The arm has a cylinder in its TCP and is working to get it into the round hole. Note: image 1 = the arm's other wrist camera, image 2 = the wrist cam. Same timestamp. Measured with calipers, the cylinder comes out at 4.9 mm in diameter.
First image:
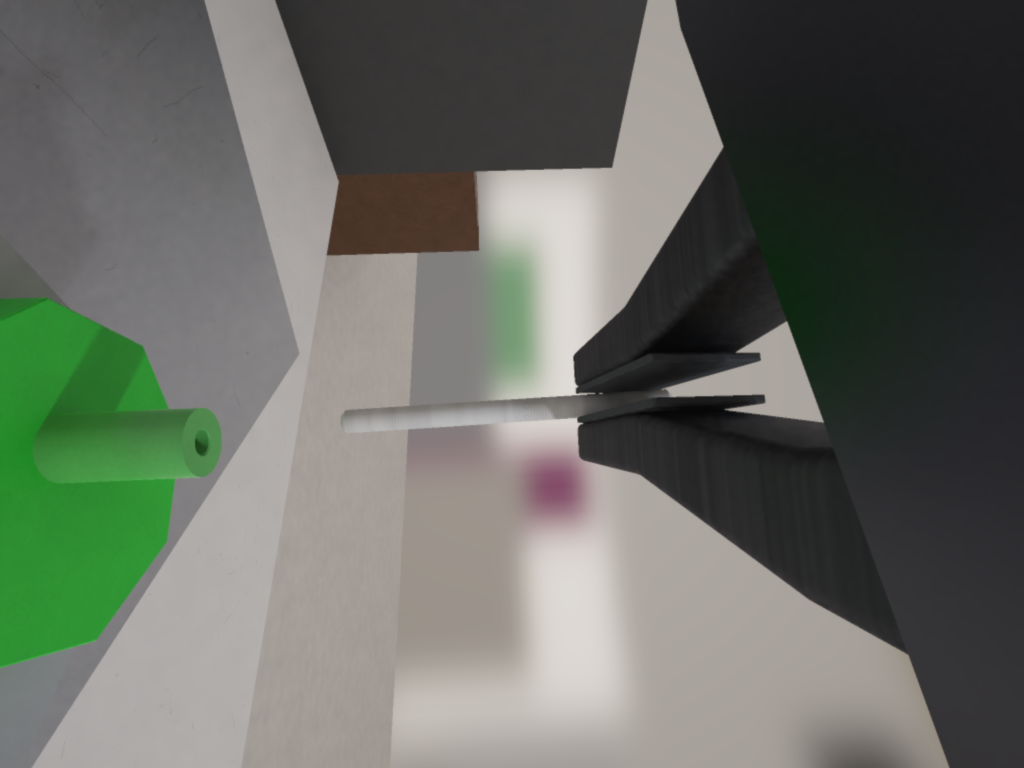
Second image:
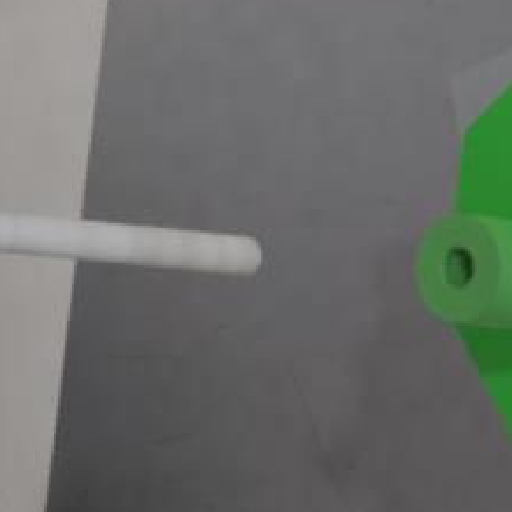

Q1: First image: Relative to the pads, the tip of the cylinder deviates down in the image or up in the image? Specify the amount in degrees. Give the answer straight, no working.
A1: Down, 1°
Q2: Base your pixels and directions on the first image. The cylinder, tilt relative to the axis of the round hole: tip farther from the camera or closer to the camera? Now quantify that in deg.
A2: Farther, 1°
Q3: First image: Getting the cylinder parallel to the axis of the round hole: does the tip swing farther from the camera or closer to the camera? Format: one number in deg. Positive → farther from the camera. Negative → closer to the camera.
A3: -1
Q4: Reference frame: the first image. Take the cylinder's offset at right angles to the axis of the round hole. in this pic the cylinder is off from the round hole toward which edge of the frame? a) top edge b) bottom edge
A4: a
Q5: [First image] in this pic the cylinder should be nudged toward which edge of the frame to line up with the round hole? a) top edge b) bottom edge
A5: b
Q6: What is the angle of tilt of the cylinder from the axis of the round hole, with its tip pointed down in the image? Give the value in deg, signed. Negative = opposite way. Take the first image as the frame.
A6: 1
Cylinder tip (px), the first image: [342, 421]
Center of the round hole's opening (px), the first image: [203, 442]
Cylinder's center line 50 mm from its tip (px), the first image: [579, 406]
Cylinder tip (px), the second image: [253, 256]
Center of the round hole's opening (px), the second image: [456, 267]
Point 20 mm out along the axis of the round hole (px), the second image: [325, 249]
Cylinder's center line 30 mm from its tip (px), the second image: [39, 235]
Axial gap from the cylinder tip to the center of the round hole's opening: 28.7 mm
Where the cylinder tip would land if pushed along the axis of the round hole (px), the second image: [442, 282]
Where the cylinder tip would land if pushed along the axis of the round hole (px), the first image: [204, 427]
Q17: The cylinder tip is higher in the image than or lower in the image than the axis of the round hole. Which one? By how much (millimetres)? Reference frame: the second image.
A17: Lower, 2.2 mm
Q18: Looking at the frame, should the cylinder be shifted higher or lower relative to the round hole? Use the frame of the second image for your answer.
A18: Higher
